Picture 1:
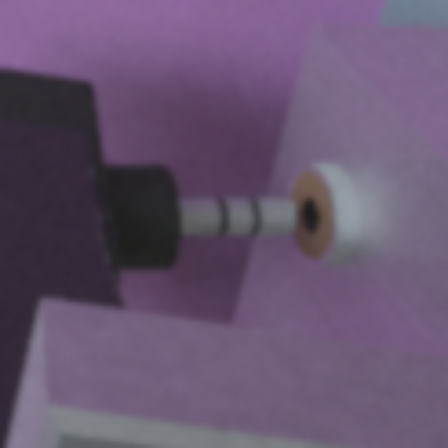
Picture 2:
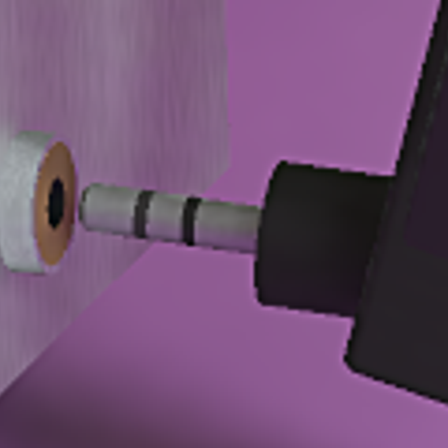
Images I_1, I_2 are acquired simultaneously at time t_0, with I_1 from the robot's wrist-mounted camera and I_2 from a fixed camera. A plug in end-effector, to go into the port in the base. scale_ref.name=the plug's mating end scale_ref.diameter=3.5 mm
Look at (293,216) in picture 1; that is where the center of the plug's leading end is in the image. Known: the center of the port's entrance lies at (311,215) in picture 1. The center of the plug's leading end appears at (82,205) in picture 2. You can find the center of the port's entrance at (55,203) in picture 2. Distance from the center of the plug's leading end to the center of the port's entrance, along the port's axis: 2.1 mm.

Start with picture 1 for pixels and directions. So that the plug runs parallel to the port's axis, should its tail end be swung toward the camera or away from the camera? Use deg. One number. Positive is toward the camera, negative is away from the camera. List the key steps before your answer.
Leading end at (293,216)
10 mm back along its center line: (202,216)
If it were straight, that would be at (206,217)
The difference has a component of 4.8 px away from the camera
At about 4.37 px/mm, that's 4.8 / 4.37 = 1.1 mm
Its tail end leans asin(1.1 / 10) = 6° that way, so its leading end points toward the camera
=> 6
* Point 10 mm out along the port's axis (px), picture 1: (224,216)
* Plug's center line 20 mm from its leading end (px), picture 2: (354,244)
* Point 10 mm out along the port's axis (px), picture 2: (187,213)
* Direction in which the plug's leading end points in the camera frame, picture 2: [-0.96, -0.15, 0.25]
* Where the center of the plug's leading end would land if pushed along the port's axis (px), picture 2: (55,203)
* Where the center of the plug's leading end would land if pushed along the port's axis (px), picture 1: (310,215)
